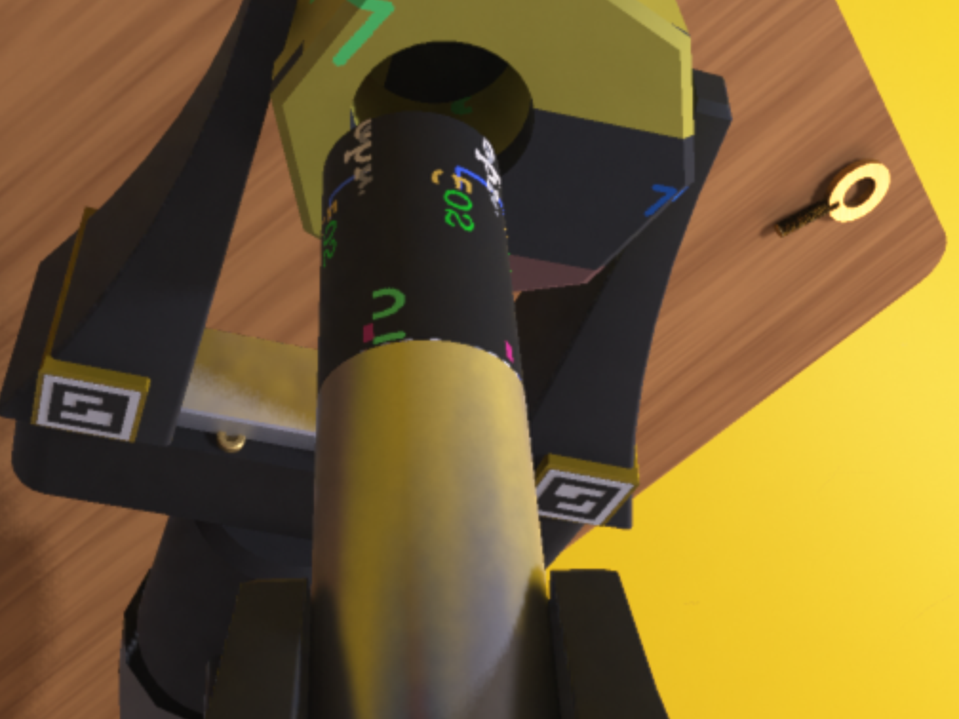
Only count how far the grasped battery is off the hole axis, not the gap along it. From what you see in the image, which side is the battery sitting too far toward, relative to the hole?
The left

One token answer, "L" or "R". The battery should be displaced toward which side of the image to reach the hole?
R

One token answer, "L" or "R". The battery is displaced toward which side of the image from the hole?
L

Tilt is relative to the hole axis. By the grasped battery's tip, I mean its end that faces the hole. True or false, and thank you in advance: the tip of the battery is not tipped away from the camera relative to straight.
True

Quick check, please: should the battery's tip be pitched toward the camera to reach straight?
No

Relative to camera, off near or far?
Far

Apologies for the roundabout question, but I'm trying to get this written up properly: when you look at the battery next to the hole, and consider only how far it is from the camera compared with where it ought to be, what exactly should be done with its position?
Move it closer to the camera
